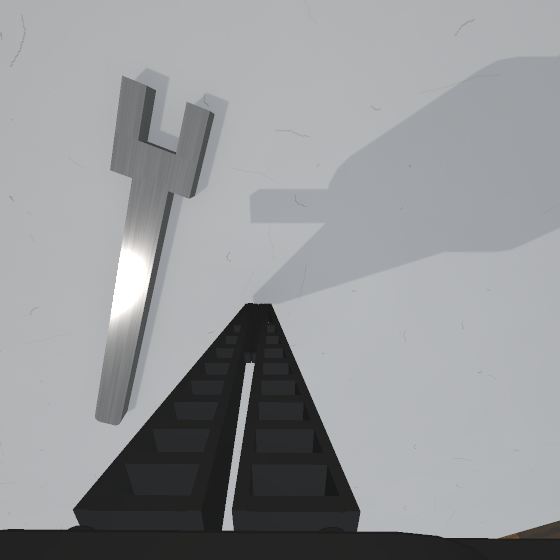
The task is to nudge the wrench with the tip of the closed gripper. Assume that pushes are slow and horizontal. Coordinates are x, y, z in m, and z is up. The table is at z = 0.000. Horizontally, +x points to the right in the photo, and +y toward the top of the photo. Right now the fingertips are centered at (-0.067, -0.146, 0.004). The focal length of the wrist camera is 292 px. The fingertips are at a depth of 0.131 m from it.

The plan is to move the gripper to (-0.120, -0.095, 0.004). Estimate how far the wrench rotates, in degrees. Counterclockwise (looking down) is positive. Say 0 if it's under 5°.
16

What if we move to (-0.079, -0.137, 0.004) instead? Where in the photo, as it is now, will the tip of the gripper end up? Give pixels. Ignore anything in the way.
(231, 290)

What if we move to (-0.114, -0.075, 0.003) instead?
(122, 130)

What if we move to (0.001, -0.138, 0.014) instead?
(425, 302)

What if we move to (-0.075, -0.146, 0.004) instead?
(241, 307)
